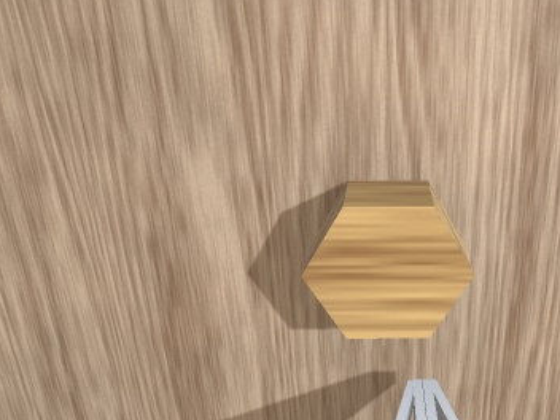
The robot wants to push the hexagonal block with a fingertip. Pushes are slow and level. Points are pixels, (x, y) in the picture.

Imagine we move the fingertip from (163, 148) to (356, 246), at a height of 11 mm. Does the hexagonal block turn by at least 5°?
No
